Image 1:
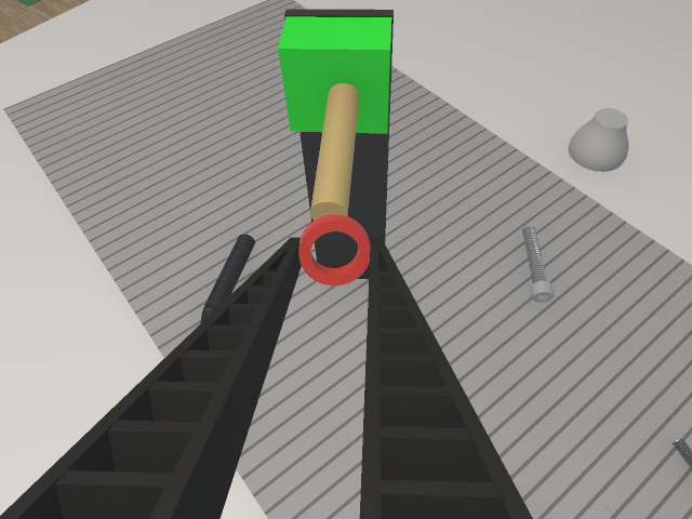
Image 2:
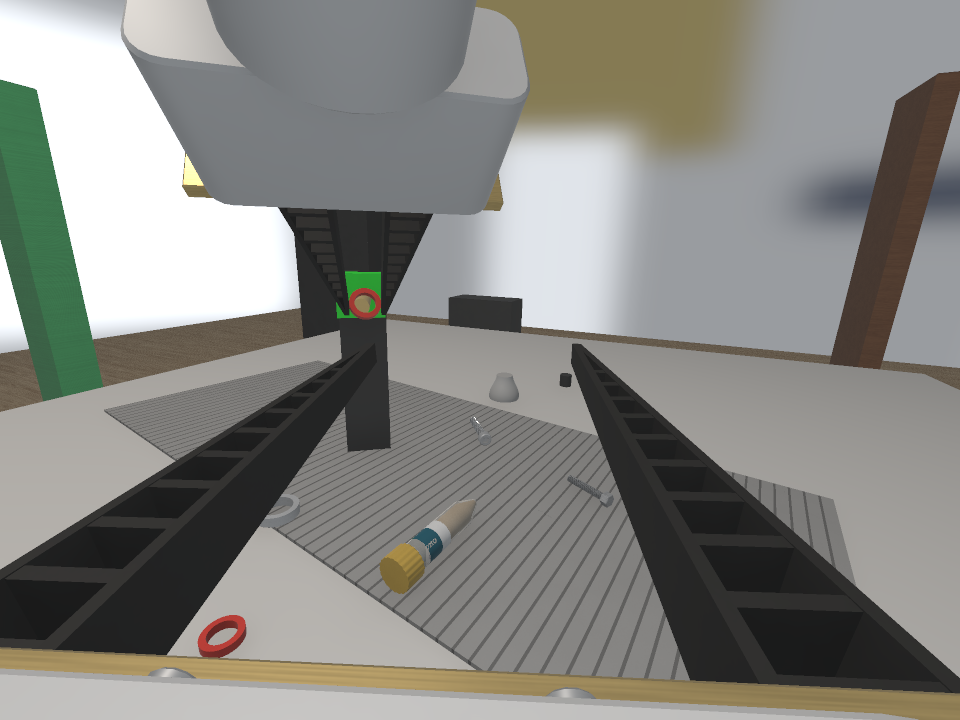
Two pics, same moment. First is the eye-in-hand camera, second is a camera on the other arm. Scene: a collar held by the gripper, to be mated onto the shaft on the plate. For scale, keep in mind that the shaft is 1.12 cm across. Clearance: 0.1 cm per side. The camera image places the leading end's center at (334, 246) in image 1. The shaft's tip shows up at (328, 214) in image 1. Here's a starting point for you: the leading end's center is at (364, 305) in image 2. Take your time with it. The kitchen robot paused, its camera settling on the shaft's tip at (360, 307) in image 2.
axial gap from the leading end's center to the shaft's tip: 15 mm
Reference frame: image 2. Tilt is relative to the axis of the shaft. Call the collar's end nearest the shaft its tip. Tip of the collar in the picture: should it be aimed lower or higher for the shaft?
higher
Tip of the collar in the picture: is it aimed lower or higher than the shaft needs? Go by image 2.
lower
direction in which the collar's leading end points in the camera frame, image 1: [-0.06, -0.43, 0.90]
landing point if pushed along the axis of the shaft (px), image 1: (338, 207)
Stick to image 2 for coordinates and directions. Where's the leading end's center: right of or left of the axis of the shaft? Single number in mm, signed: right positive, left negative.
3
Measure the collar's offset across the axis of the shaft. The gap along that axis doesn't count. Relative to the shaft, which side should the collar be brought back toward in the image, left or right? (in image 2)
Left
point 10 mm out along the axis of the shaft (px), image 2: (360, 309)
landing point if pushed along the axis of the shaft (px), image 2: (365, 302)
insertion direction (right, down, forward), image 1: [0.08, -0.80, 0.60]
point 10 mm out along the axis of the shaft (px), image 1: (325, 240)
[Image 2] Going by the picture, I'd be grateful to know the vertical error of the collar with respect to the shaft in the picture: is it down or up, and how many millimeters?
Up, 3 mm
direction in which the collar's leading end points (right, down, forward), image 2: [-0.35, 0.22, 0.91]
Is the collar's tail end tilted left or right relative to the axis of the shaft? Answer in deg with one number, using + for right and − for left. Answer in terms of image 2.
9
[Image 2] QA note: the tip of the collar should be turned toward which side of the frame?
Right
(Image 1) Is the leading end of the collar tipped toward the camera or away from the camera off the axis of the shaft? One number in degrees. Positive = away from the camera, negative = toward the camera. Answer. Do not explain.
28
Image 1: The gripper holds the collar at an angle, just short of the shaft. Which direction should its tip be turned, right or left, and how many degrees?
Right, 5 degrees
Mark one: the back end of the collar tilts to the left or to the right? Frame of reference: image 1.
right
